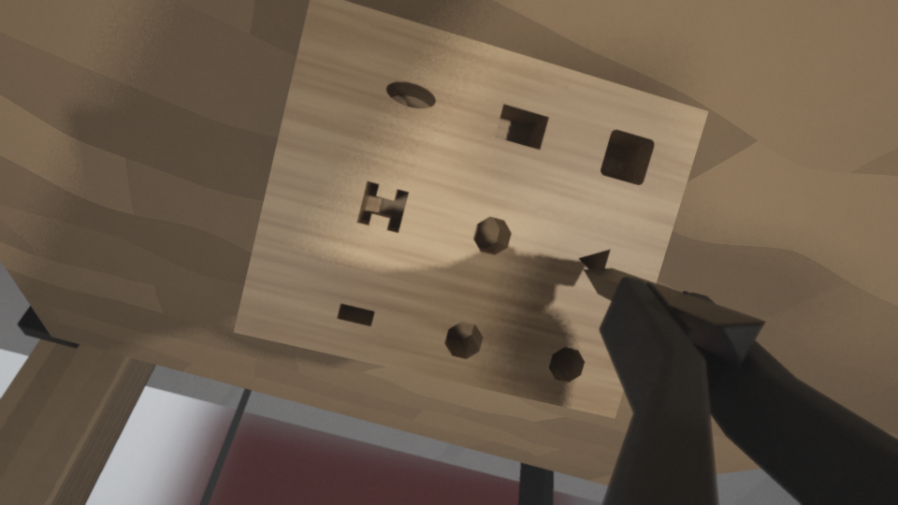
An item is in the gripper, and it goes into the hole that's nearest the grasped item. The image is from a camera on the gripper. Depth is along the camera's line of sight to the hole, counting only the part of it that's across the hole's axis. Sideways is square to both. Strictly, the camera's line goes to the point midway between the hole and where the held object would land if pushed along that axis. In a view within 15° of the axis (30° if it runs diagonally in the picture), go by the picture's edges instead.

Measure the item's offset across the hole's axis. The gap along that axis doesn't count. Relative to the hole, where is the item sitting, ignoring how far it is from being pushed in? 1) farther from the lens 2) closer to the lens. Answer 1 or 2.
2
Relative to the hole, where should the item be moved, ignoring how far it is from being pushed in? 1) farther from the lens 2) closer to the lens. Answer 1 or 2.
1
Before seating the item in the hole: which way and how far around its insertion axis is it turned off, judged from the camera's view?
clockwise 13°
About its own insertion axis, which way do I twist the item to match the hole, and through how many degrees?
Counterclockwise, through 13 degrees.
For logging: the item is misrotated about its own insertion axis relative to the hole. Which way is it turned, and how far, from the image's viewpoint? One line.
clockwise 13 degrees
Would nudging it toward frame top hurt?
No
